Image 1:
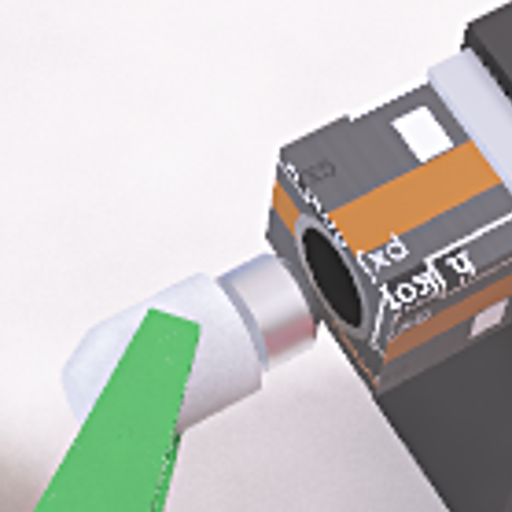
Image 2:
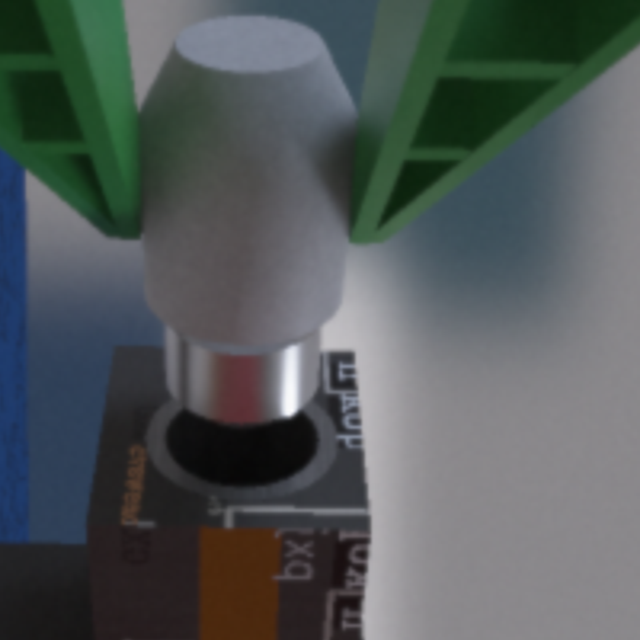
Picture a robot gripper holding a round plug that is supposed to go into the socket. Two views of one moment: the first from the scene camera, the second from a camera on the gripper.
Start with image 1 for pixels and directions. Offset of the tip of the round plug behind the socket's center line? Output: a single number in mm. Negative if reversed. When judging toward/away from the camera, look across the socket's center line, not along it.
0
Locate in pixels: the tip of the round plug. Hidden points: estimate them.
(300, 293)
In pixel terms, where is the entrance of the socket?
(332, 276)
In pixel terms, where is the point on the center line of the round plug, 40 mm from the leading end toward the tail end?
(85, 406)
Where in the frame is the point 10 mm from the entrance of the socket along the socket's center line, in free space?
(280, 304)
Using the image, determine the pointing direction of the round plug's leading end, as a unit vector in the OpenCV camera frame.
[0.86, -0.40, 0.33]
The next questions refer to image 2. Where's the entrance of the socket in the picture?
(242, 437)
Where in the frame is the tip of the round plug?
(241, 394)
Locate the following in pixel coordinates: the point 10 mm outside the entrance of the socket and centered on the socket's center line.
(243, 367)
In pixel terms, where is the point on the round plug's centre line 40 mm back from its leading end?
(249, 50)
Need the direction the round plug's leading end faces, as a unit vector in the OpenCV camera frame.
[-0.01, 0.77, 0.64]
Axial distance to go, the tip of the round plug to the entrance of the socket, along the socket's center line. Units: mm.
6 mm
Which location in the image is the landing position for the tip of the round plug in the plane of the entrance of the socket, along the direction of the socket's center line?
(240, 436)
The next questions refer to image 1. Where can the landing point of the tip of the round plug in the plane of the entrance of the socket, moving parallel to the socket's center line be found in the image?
(332, 276)
